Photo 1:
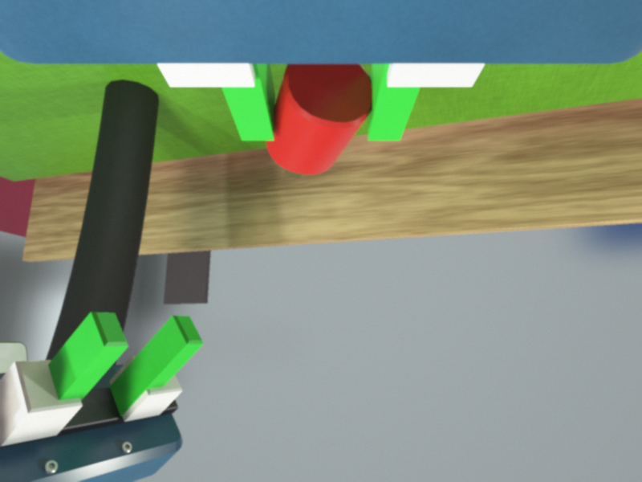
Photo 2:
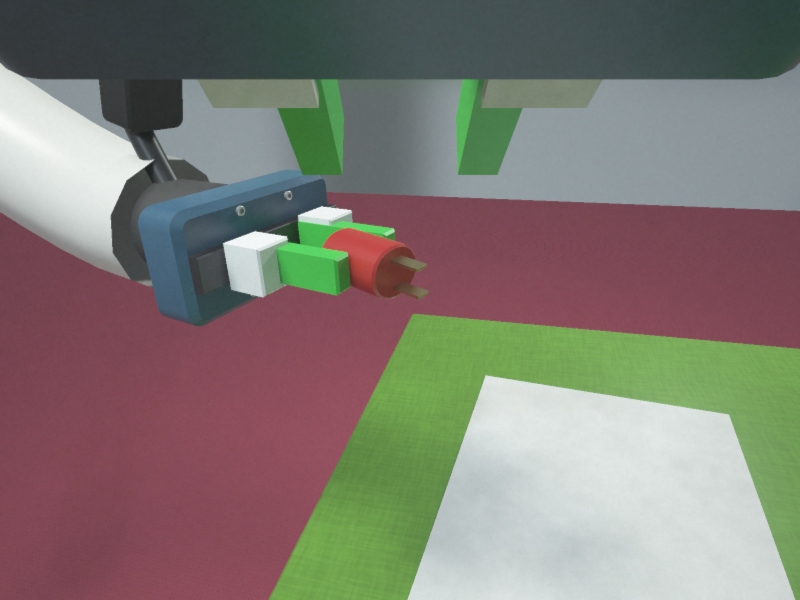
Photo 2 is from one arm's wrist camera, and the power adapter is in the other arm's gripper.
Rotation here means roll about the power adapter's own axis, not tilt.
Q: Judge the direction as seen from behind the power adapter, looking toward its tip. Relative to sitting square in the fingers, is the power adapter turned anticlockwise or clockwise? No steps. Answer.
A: Clockwise
